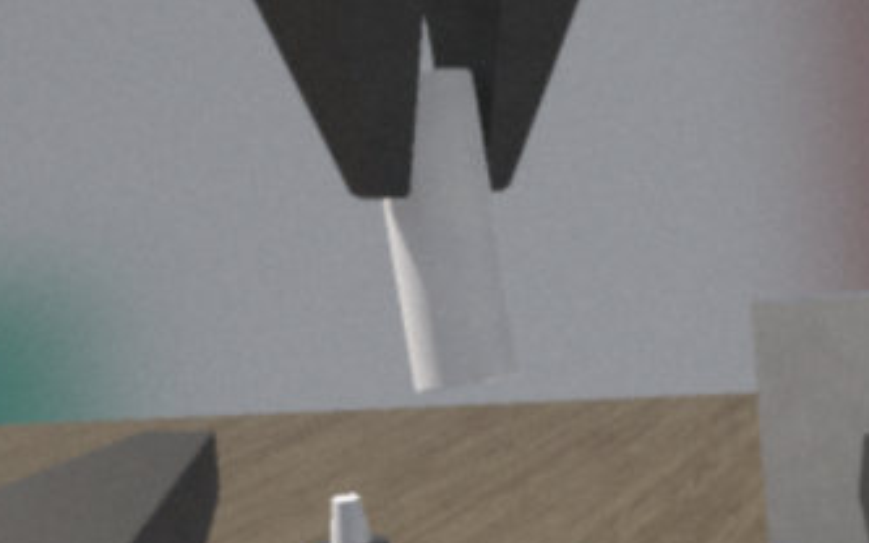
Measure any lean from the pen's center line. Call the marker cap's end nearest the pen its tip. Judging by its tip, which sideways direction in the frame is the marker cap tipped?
Right
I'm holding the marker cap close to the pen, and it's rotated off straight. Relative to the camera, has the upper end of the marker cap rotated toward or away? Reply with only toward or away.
away
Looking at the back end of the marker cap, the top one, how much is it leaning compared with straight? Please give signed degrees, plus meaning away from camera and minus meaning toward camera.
+7°
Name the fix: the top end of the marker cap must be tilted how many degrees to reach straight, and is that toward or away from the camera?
7 degrees toward the camera
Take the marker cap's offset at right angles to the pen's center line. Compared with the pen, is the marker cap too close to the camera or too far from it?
Too far
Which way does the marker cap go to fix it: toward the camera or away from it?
Toward the camera, 5.2 mm.
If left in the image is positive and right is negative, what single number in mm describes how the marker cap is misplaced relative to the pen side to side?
-17.7 mm
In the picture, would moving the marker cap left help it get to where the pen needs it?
Yes
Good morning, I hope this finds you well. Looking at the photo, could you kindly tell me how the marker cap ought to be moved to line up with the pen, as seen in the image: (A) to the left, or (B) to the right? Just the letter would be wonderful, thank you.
A
